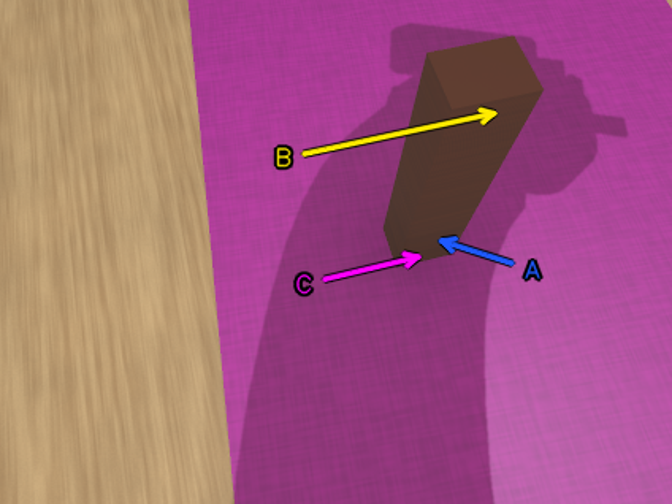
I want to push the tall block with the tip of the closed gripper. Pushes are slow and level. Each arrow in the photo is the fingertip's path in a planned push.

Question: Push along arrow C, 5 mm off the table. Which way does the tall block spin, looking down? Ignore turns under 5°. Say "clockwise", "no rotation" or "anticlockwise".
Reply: anticlockwise

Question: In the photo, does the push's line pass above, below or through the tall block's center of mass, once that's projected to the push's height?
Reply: Below it

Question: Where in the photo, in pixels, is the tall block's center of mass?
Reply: (441, 177)

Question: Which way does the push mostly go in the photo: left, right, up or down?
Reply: right
